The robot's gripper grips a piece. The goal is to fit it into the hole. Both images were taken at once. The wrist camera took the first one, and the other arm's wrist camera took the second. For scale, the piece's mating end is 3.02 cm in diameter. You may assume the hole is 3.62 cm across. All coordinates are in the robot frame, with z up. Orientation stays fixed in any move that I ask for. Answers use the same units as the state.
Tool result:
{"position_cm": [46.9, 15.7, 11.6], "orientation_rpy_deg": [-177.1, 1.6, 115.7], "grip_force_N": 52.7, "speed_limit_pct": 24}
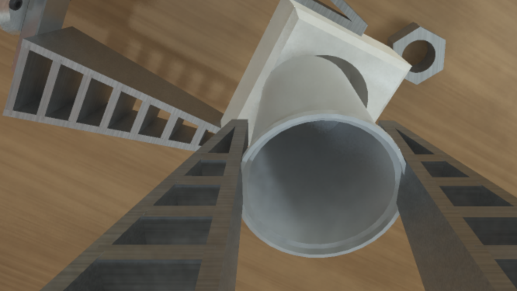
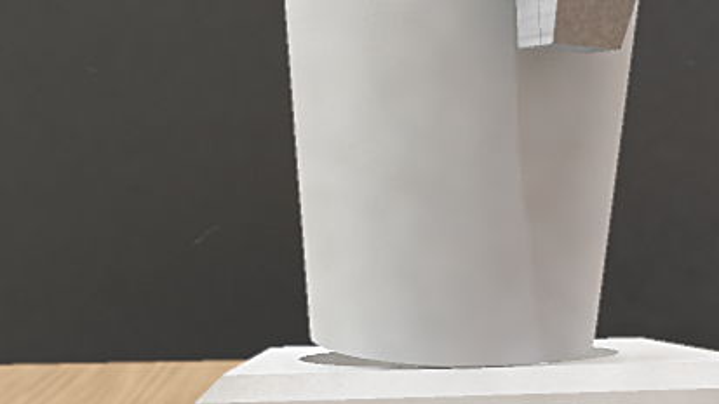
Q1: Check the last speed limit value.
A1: 24%
